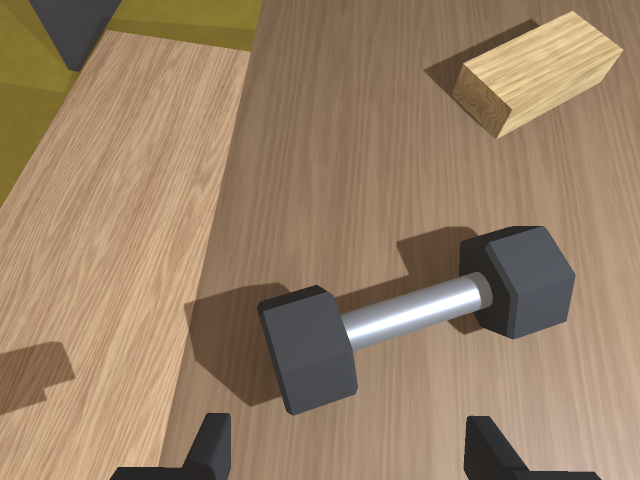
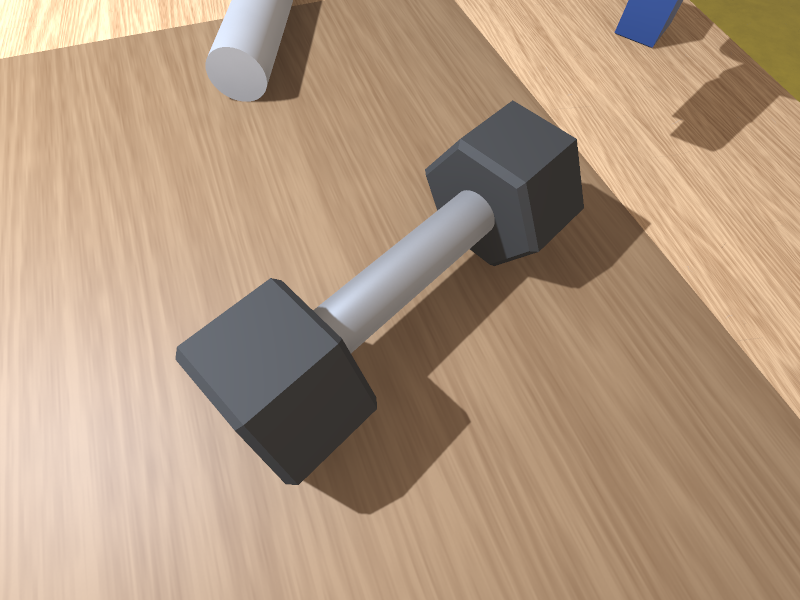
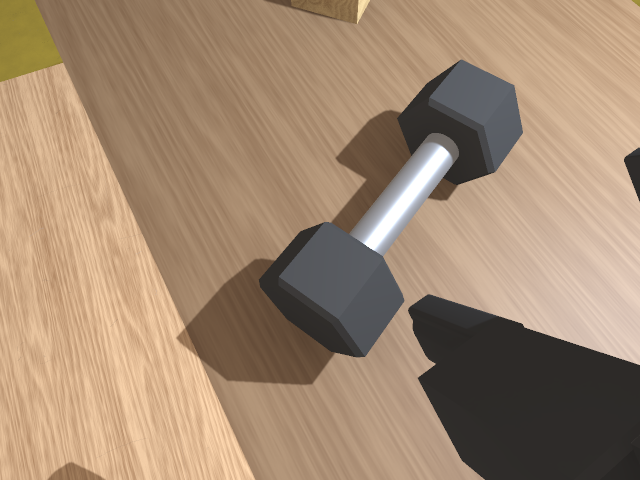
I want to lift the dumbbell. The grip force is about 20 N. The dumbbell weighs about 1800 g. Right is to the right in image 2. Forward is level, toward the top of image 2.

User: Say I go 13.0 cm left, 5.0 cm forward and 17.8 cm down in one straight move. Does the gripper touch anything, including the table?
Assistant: Yes.
